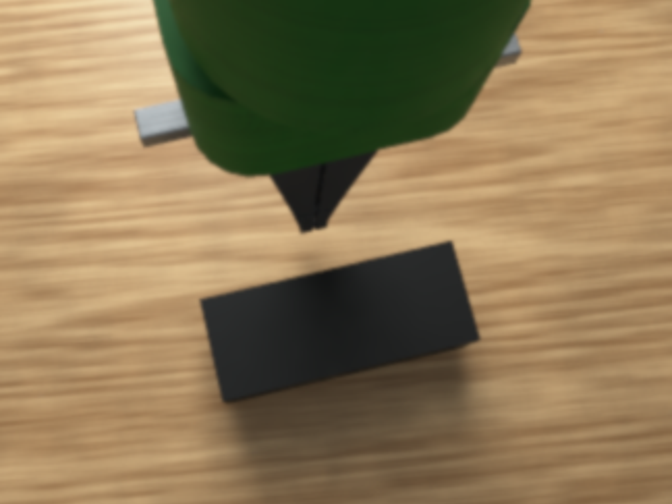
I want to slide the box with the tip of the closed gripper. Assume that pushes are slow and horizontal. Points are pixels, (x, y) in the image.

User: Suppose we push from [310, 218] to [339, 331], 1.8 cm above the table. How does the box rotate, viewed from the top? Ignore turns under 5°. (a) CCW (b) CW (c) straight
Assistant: c
